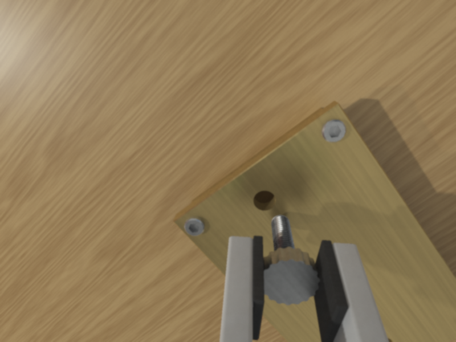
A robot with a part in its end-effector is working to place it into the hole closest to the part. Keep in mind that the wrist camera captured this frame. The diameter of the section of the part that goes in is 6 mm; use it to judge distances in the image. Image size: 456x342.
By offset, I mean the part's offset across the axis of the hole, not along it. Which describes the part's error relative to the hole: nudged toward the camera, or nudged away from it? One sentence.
It's nudged away from the camera.
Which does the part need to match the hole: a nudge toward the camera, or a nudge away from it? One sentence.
It needs a nudge toward the camera.
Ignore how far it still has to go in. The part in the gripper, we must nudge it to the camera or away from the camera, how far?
To the camera, 7.0 mm.
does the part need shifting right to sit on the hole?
no
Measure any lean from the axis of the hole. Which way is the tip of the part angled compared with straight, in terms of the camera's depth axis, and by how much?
Toward the camera, 2°
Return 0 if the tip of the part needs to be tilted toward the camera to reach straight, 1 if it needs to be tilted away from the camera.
1
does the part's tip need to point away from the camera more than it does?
yes
